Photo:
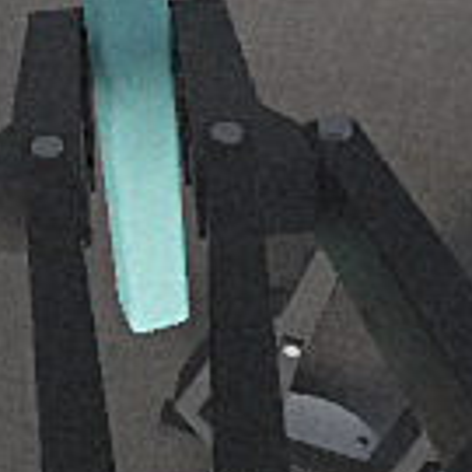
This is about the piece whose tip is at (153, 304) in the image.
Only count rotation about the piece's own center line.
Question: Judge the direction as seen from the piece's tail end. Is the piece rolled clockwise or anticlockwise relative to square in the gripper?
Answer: anticlockwise

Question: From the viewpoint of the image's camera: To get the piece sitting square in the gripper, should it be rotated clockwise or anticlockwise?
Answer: clockwise
